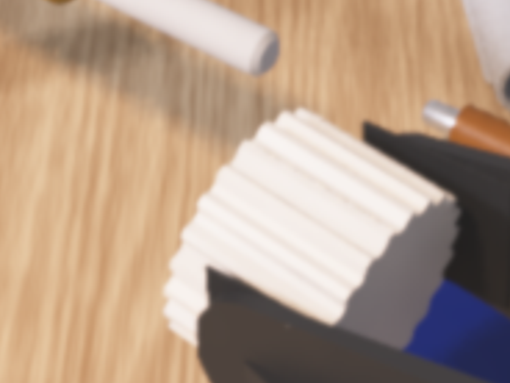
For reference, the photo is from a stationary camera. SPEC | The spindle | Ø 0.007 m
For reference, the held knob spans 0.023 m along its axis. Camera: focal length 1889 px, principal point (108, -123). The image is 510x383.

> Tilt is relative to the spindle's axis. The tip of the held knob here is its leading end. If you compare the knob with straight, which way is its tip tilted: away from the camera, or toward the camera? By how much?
Toward the camera, 4 degrees
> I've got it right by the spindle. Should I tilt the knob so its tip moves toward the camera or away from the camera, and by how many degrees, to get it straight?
Tip away from the camera, 4°
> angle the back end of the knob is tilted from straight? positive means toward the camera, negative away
-4°
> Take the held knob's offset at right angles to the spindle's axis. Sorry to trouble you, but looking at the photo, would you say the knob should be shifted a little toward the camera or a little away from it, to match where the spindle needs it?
away
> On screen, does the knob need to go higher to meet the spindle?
Yes
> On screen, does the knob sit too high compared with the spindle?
No
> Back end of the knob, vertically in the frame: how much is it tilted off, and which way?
4°, down
